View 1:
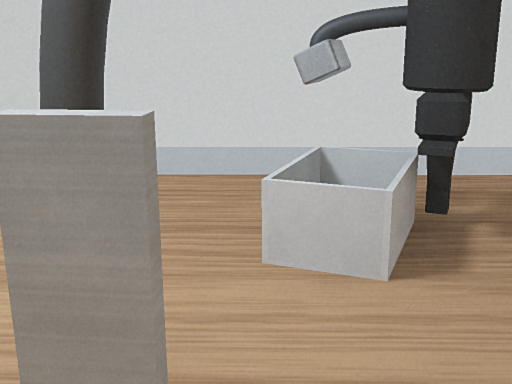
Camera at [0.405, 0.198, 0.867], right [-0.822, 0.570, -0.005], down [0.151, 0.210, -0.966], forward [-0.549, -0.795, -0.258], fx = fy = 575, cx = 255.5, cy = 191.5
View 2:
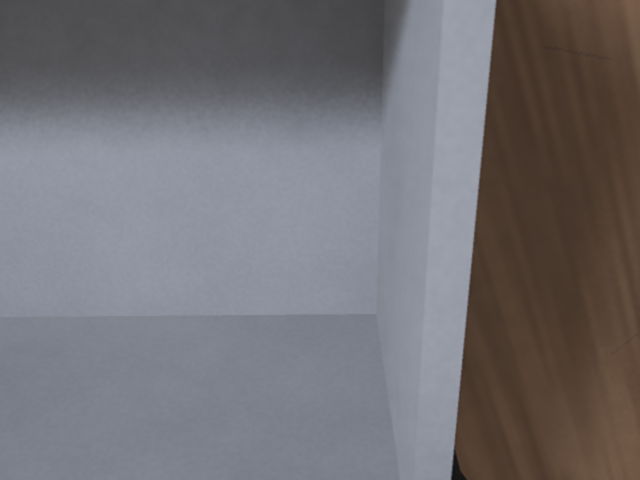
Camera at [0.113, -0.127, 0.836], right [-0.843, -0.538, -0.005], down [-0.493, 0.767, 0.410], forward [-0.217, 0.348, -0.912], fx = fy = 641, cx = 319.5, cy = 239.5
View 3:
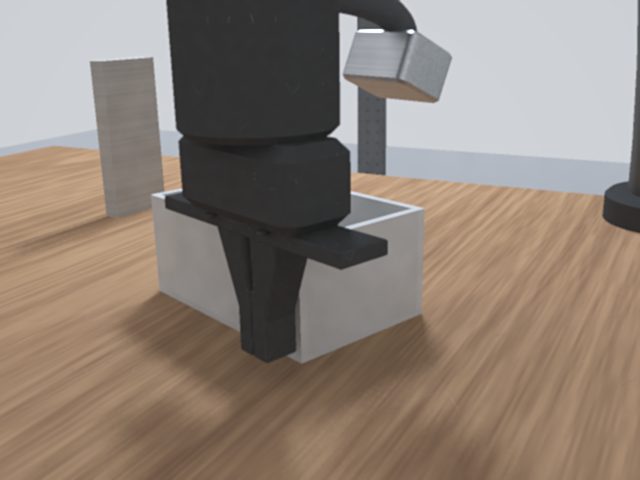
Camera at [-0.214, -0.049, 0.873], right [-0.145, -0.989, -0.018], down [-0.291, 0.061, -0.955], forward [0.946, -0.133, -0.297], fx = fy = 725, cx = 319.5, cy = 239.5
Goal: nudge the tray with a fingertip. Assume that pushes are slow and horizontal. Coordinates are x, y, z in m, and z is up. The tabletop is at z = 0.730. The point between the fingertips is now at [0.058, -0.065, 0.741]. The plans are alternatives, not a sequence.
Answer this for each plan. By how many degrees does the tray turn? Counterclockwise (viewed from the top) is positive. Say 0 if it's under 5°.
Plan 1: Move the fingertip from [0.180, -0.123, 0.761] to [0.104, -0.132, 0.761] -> -14
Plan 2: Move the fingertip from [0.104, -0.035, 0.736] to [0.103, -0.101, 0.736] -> 31
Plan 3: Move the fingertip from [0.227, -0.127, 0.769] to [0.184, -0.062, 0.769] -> 21
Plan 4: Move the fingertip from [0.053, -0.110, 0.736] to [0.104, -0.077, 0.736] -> -11
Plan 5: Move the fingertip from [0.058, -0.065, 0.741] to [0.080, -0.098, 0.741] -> 19
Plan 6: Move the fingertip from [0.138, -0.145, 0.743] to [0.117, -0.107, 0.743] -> -18
